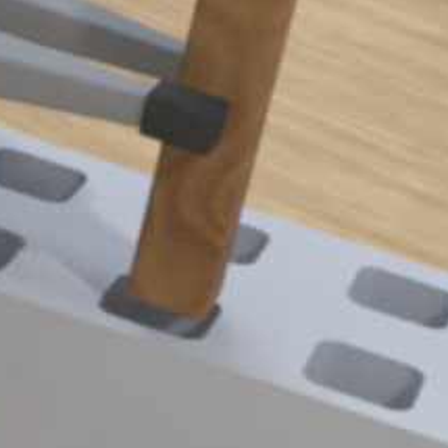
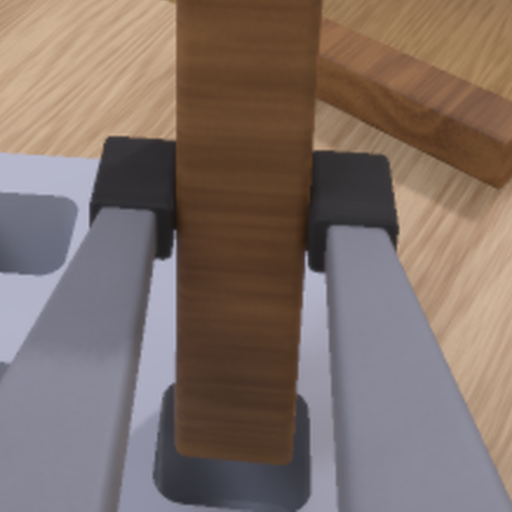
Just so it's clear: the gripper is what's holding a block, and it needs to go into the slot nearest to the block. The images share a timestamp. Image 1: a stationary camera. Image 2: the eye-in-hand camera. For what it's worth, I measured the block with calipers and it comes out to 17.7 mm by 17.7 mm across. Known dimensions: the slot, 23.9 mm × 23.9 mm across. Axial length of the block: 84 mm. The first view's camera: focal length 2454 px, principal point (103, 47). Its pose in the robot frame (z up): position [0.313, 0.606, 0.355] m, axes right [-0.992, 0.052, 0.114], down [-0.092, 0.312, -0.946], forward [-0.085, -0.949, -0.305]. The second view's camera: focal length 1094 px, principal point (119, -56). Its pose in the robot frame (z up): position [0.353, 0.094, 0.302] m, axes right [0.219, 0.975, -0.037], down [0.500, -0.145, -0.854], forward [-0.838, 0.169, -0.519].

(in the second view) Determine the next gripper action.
It's lined up and straight, so slide it straight in.
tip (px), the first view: (172, 294)
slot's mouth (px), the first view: (160, 306)
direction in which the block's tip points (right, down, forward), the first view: [-0.21, 0.92, 0.33]
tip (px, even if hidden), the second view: (235, 415)
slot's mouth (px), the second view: (233, 441)
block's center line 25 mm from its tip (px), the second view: (239, 293)
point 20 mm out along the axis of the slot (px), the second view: (236, 346)
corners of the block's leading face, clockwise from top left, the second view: (186, 369), (288, 378), (289, 465), (178, 454)
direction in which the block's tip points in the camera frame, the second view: [0.02, 0.90, 0.43]
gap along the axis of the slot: 3 mm
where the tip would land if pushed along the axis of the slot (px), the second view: (234, 431)
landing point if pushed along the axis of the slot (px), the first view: (169, 309)
